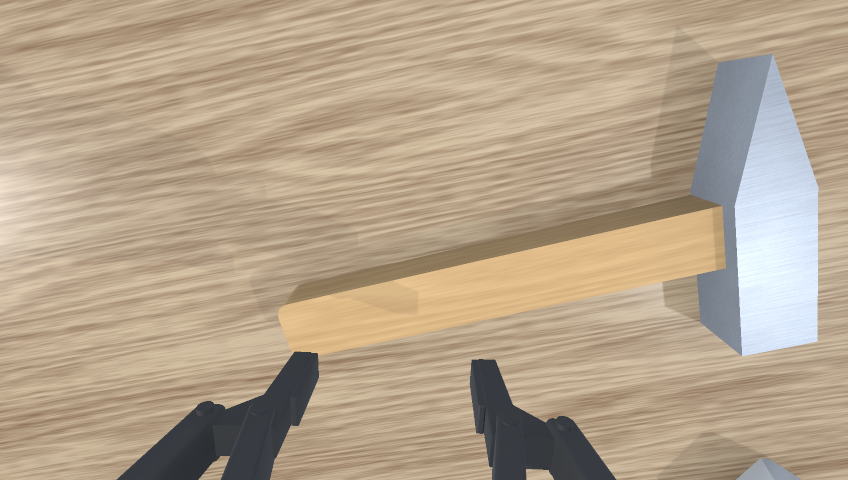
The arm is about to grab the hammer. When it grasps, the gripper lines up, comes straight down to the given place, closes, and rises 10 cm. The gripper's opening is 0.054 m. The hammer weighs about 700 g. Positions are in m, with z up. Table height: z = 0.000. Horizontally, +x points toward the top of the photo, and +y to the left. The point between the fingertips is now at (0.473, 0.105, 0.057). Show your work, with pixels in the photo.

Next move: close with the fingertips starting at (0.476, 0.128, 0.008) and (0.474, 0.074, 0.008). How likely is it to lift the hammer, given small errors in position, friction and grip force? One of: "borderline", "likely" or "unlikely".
Open fingertips: (352, 302) and (469, 307)
Their height above the table: 0.008 m
Way in: a finger hits the hammer at (476, 320).
Answer: unlikely
